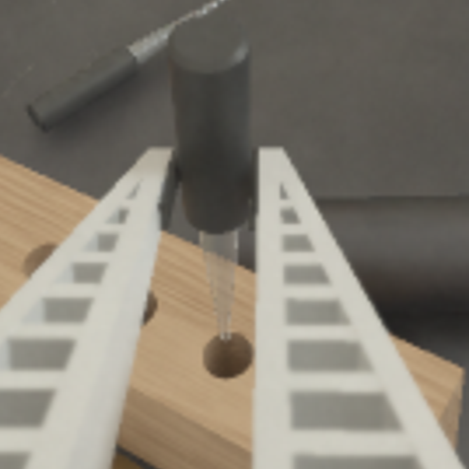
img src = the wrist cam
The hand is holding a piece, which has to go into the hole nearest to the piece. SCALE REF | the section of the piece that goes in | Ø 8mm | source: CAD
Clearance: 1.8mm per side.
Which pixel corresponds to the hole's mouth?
(227, 355)

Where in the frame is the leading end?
(224, 337)

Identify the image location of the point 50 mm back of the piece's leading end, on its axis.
(216, 194)

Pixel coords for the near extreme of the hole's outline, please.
(234, 377)

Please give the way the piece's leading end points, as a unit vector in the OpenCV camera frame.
[0.01, 0.65, 0.76]

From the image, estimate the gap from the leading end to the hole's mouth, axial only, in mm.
16.1 mm

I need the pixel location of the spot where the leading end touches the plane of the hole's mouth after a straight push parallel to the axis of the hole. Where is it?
(234, 372)

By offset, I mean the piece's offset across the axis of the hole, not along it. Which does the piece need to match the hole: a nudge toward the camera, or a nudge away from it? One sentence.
It needs a nudge away from the camera.

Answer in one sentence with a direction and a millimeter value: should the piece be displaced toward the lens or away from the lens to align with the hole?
It should be displaced 4.7 mm away from the lens.

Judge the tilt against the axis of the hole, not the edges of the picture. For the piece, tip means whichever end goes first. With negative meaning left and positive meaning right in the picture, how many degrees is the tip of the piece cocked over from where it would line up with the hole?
-6.0°

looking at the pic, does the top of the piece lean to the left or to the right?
right
